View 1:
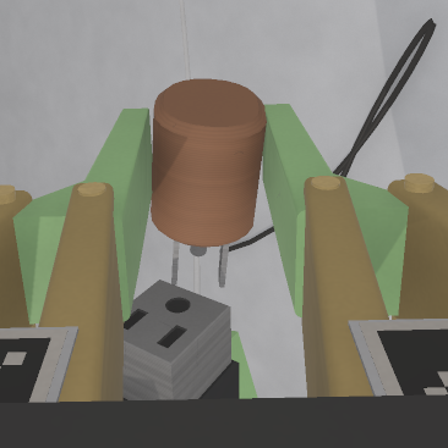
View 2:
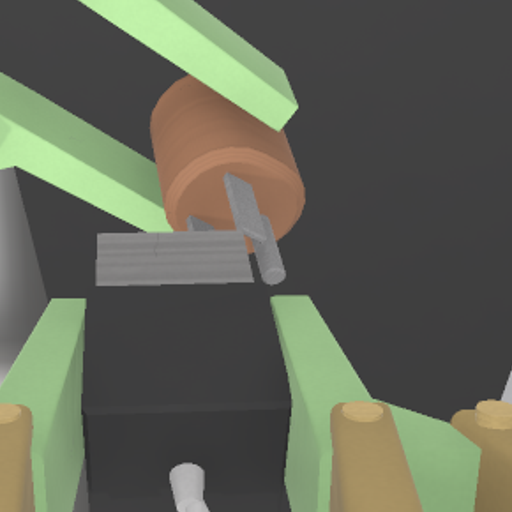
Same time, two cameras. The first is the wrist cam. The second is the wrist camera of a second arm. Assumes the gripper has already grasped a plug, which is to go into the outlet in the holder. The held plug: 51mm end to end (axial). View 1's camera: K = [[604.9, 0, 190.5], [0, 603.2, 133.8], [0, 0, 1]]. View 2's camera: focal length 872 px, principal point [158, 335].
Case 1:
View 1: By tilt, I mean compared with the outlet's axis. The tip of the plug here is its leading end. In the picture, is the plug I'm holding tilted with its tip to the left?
Yes
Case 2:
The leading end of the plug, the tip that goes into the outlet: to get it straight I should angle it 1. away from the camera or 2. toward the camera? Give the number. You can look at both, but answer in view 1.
2
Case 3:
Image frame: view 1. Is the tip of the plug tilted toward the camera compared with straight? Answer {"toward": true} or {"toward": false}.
{"toward": false}
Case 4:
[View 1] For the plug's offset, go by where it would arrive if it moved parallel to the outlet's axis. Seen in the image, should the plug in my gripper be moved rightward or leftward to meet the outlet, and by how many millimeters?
Leftward, 9.7 mm
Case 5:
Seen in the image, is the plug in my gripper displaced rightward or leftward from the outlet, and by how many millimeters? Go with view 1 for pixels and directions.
Rightward, 9.7 mm
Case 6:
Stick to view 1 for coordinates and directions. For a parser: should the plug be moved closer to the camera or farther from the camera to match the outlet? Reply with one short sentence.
It should be moved closer to the camera.
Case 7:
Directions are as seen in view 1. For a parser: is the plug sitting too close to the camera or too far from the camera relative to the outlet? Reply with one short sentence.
It is too far from the camera.
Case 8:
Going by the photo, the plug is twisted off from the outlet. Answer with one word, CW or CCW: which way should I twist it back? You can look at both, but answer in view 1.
CW
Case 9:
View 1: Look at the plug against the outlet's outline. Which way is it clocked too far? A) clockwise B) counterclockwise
B
